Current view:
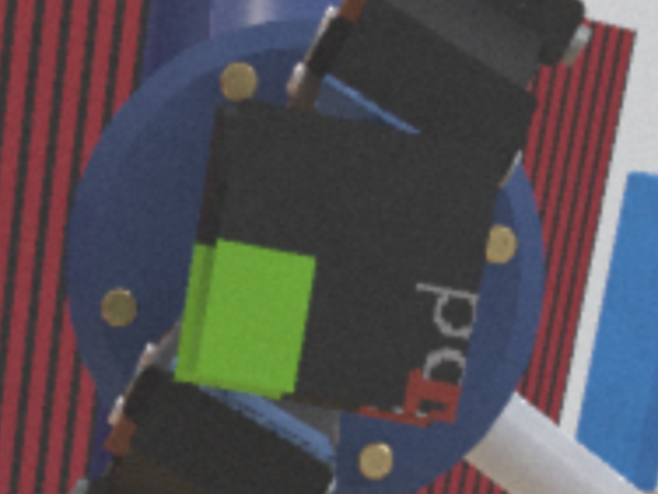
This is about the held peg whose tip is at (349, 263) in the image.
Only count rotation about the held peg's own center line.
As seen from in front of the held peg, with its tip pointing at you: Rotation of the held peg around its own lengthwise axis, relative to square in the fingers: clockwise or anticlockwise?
Anticlockwise
